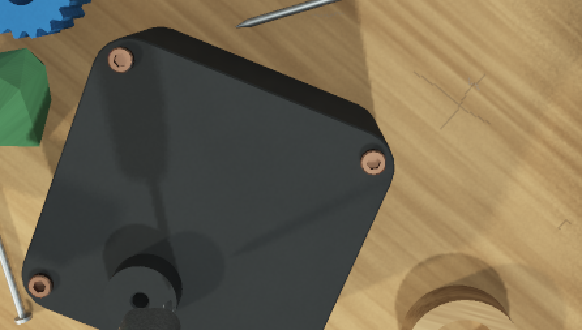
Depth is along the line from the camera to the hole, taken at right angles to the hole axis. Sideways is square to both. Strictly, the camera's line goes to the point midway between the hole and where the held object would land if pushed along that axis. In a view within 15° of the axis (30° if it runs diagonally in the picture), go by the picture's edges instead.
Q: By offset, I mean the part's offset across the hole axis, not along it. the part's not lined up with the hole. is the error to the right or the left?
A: to the right

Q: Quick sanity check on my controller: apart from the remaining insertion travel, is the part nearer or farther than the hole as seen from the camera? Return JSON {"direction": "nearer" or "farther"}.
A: {"direction": "nearer"}

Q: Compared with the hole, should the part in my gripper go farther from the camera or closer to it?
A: It should go farther from the camera.
